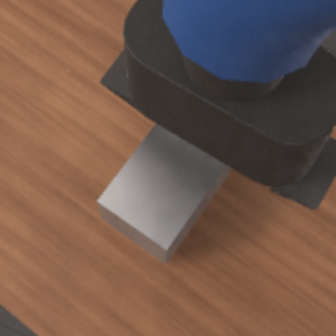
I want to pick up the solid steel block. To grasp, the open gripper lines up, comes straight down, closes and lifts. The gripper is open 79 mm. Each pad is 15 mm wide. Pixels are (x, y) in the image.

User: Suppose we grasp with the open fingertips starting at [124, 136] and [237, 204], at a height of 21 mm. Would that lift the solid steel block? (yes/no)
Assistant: yes
